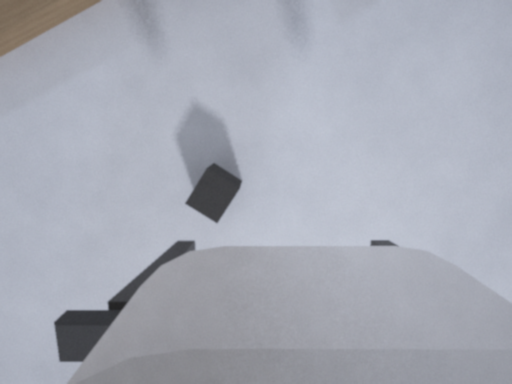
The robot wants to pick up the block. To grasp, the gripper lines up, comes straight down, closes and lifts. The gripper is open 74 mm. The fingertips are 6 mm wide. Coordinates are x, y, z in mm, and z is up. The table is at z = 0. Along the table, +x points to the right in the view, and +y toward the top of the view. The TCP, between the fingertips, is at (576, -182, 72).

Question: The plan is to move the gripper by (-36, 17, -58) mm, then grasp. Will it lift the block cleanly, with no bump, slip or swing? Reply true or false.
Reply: true
